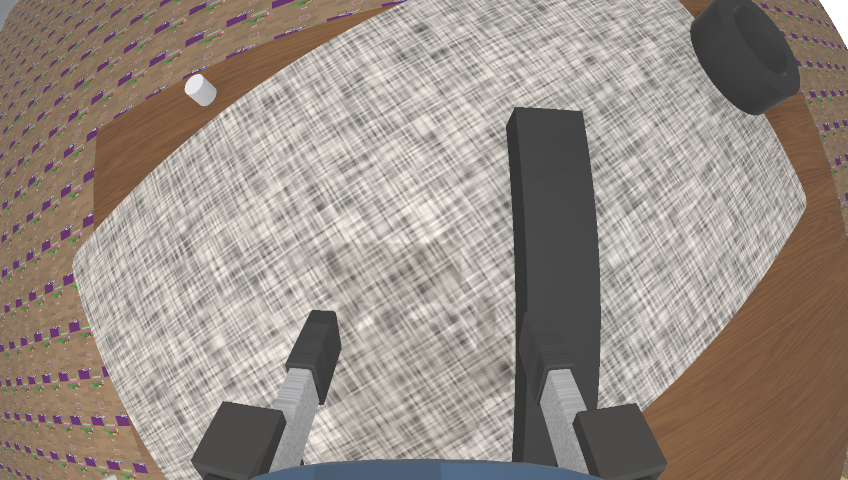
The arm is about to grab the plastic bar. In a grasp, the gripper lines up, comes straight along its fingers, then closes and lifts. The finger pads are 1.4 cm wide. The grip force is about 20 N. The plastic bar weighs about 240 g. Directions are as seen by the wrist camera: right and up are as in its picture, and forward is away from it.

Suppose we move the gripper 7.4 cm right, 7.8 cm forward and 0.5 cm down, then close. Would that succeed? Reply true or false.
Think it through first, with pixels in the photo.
Open fingertips: (501, 305) and (601, 301)
Their height above the table: 0.9 cm
Way in: clear.
The fingers overlap it by 2.6 cm from their tips.
Width at the pads: 4.3 cm
Once gripped, the pads press on it head-on.
Weight: about 240 g
Center of mass: (556, 302)
The pads can hold that.
Answer: true

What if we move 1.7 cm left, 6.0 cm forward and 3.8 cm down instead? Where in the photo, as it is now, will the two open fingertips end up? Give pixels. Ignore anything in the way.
(336, 369) and (455, 372)

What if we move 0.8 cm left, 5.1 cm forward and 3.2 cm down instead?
(349, 365) and (476, 367)

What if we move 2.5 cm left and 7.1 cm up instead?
(276, 133) and (450, 126)

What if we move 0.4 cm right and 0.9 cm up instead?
(348, 306) and (531, 306)
